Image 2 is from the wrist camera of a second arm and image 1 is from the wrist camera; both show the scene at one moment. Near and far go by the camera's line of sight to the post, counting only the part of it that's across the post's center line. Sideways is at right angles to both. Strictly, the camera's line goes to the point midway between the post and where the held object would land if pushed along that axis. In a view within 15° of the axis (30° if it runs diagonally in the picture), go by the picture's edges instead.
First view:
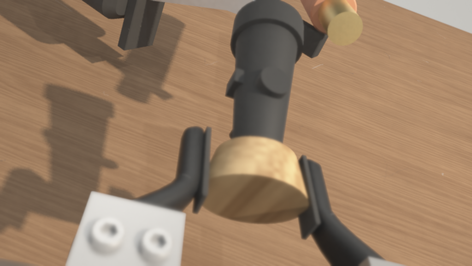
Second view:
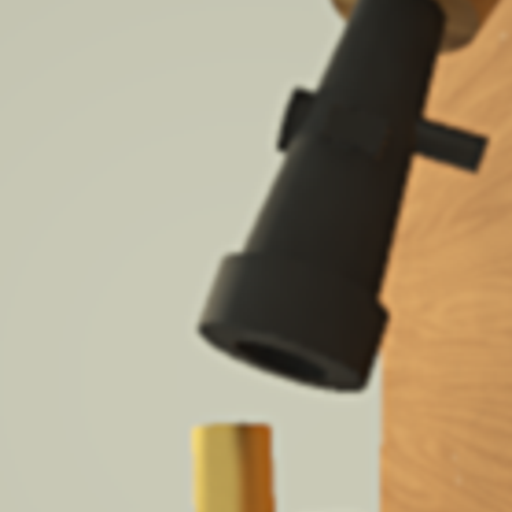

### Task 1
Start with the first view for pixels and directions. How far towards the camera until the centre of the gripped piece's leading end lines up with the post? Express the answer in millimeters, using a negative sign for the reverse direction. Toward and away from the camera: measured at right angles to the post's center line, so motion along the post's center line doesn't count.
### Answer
-16.1
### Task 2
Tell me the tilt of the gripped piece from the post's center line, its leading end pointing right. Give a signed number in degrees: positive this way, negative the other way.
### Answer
+16
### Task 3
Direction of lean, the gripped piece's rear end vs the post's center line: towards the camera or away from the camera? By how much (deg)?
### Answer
away, 15°
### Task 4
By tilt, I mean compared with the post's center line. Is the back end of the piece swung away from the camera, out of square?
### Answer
Yes
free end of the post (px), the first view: [345, 29]
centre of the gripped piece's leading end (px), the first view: [268, 27]
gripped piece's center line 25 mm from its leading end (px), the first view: [263, 80]
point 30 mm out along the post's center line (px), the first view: [369, 64]
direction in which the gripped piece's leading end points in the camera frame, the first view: [0.11, -0.81, 0.57]
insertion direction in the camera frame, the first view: [-0.02, -0.57, 0.82]
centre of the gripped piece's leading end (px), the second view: [280, 360]
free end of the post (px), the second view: [231, 428]
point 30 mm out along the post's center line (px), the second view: [223, 246]
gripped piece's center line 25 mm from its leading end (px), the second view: [339, 192]
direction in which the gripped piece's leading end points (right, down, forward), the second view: [-0.33, 0.93, -0.18]
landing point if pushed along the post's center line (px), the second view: [282, 394]
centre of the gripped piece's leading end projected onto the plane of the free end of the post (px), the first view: [267, 23]
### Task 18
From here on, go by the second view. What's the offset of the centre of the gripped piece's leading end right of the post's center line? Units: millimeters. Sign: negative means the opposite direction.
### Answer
+7.6
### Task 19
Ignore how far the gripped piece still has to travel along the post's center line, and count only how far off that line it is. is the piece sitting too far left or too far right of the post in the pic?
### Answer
too far right
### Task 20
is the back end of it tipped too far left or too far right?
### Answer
right
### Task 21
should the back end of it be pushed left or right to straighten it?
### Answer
left
